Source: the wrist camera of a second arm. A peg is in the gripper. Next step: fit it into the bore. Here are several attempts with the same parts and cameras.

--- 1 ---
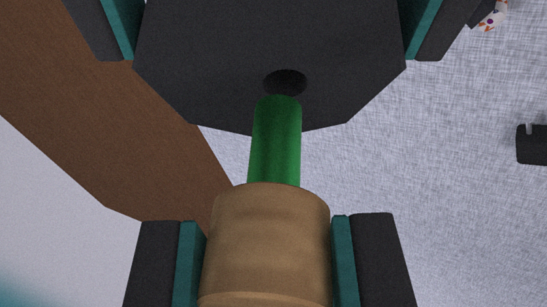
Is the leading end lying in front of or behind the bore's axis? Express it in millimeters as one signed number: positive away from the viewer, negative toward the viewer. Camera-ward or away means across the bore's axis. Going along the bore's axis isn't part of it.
-3

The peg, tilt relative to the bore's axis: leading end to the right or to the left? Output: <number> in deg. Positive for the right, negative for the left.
5
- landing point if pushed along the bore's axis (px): [277, 76]
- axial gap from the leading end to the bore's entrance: 8 mm

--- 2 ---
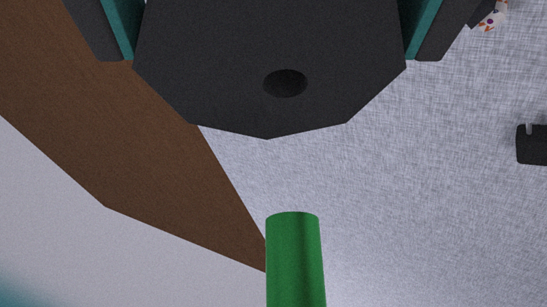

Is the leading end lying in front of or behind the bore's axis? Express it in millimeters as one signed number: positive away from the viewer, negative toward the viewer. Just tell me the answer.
0

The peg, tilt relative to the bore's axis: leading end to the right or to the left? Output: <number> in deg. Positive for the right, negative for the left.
0
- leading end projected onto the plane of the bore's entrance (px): [285, 84]
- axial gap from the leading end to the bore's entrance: 30 mm

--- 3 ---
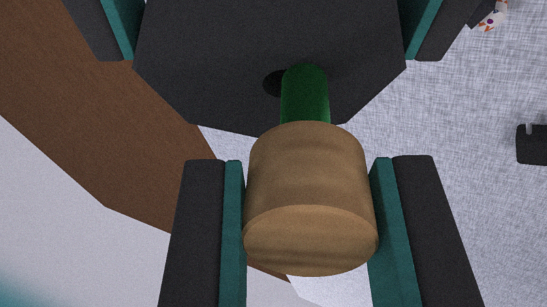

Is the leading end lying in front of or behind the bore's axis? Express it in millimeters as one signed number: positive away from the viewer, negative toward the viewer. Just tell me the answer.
-2

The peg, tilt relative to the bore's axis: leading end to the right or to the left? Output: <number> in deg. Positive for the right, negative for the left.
3
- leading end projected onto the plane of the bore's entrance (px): [303, 75]
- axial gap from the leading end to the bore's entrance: 1 mm

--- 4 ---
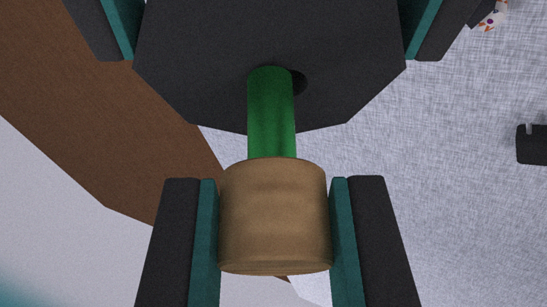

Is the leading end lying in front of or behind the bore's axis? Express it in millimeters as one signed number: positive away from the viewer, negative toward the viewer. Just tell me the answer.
-3

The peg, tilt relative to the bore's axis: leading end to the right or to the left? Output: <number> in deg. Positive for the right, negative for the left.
0
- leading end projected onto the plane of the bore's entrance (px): [269, 76]
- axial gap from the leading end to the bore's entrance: 1 mm

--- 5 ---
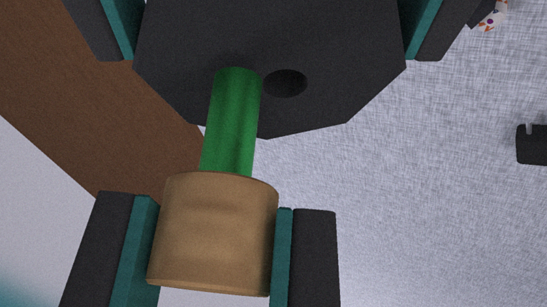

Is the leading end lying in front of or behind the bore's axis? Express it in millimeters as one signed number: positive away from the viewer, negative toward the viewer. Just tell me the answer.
-7

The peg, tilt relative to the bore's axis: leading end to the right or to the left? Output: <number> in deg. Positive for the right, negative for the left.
6
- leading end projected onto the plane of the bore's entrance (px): [239, 61]
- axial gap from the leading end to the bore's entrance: 5 mm

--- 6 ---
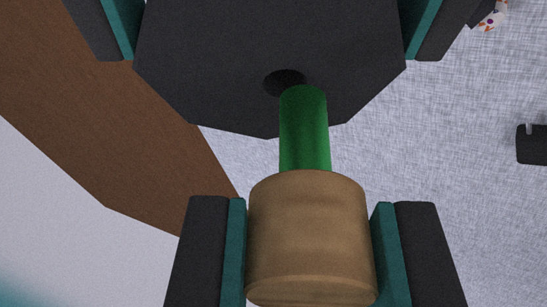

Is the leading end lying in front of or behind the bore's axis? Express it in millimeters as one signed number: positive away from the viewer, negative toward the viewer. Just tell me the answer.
-2

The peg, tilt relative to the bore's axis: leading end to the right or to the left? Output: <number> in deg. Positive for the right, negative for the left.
2
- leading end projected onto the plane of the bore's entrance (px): [300, 76]
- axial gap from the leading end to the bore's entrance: 6 mm
